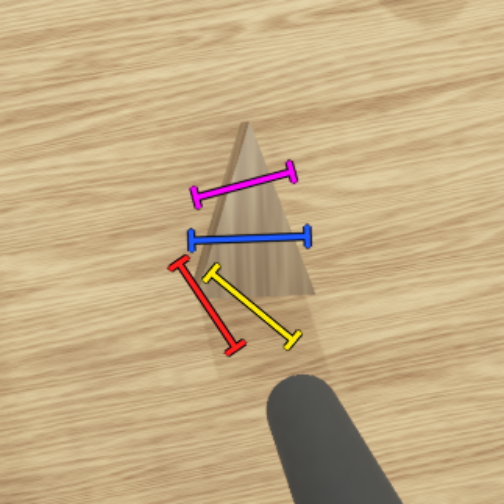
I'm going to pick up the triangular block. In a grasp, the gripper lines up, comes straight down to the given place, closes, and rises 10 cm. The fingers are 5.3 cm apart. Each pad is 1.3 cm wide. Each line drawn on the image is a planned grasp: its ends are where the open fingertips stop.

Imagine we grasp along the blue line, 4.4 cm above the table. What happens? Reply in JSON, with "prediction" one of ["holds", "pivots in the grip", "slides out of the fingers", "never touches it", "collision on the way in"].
{"prediction": "never touches it"}
